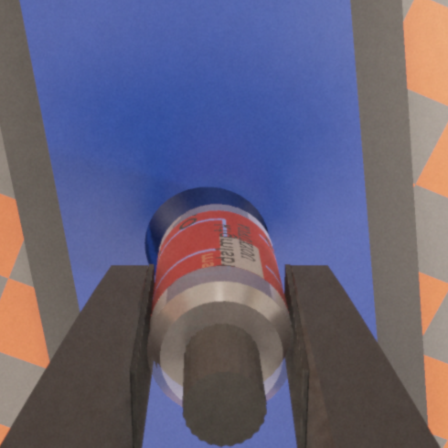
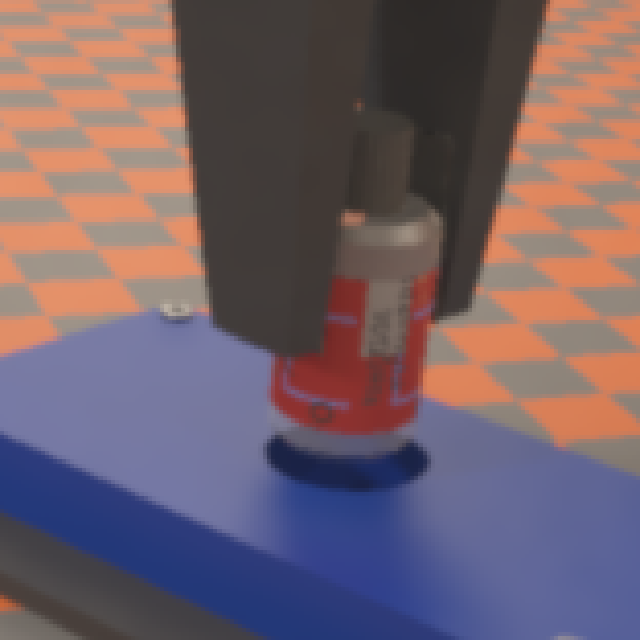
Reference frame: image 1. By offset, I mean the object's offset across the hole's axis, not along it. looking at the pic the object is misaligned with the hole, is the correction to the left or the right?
to the left
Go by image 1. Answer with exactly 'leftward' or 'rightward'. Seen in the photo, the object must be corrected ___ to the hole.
leftward
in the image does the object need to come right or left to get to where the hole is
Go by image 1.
left
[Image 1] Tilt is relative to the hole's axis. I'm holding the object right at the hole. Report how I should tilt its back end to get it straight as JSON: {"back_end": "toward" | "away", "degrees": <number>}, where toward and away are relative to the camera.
{"back_end": "away", "degrees": 3}
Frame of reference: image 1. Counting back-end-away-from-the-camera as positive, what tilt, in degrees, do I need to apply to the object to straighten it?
3 degrees
